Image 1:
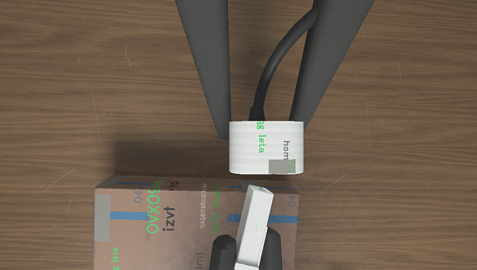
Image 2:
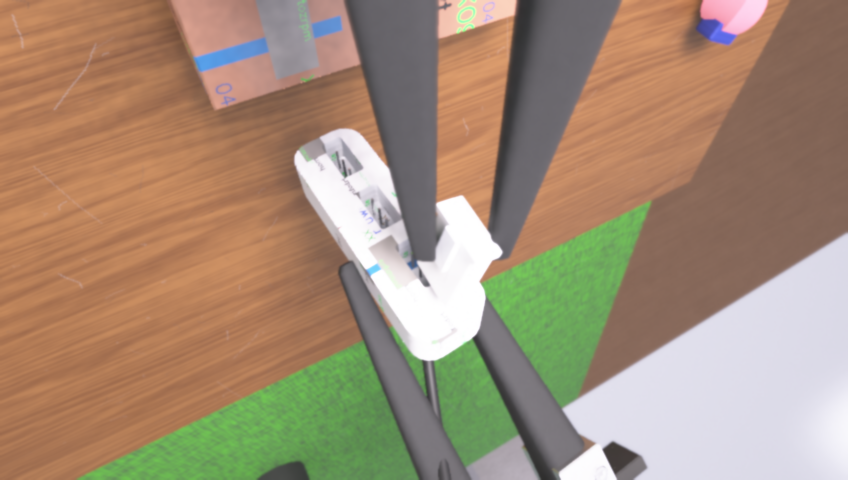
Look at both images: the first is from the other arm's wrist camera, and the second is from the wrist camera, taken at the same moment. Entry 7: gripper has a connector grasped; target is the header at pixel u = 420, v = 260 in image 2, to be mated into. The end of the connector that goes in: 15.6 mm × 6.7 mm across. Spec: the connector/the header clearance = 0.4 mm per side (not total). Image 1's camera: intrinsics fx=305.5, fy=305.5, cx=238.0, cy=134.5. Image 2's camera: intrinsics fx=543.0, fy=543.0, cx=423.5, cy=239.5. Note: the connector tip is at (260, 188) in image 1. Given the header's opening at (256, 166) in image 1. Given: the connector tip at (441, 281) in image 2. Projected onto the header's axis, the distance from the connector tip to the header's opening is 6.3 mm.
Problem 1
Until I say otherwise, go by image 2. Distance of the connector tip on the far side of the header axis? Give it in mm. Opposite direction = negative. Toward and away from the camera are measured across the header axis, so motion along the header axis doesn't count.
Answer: -9.7
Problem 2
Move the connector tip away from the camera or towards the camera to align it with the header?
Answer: Away
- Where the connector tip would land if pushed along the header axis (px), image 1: (260, 170)
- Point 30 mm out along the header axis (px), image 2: (418, 198)
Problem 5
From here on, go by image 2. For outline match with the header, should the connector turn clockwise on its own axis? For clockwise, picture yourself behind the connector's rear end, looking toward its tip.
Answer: No
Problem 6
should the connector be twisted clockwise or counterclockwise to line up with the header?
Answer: counterclockwise
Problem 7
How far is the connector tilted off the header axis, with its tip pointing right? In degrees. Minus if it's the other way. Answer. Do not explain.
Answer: -14
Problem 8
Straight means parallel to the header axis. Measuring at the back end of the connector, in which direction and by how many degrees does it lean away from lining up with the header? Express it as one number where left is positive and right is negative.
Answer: -14°
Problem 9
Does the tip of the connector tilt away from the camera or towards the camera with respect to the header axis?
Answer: Towards
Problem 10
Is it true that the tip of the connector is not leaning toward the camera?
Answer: No
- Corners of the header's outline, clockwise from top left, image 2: (393, 246), (415, 234), (447, 275), (425, 289)
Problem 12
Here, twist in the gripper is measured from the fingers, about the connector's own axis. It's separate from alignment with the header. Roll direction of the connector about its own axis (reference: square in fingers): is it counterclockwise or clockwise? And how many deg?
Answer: 29 deg counterclockwise
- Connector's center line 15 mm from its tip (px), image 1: (250, 233)
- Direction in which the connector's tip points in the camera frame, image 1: [0.23, -0.97, 0.08]
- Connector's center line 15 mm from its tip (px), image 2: (457, 250)
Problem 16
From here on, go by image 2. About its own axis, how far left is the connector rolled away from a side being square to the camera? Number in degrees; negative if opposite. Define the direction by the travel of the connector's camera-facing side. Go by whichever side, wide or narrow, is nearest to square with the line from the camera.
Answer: +35
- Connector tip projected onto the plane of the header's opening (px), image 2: (440, 291)
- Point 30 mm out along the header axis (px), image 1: (256, 246)
